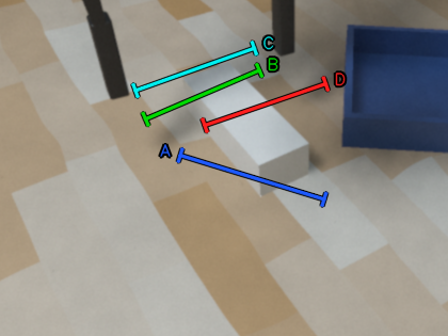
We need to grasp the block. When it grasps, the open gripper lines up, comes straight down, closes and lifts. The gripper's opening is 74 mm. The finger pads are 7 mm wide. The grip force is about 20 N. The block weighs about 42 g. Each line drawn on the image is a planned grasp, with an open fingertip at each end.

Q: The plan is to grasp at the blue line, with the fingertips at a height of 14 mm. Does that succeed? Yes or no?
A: No
